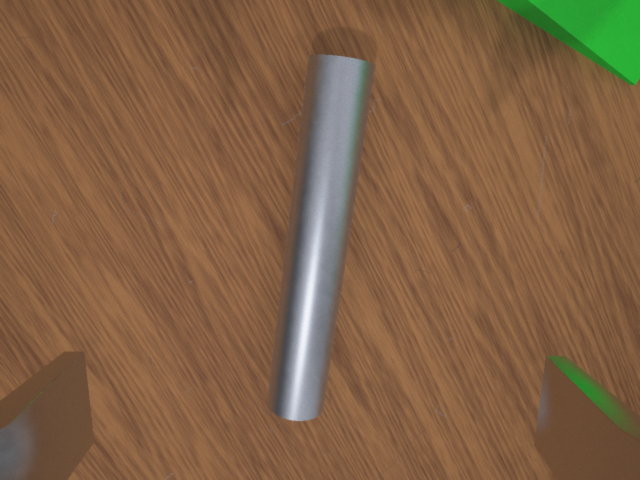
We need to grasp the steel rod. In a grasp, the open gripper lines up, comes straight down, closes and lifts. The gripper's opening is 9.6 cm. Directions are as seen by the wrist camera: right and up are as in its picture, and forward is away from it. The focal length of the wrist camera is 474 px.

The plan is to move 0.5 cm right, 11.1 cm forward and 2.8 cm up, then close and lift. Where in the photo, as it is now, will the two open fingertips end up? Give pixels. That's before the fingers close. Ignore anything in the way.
(221, 252) and (435, 254)

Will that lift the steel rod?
No

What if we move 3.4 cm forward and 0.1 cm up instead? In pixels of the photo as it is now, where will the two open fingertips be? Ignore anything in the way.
(147, 355) and (484, 358)

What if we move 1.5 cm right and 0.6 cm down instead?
(158, 427) and (608, 430)
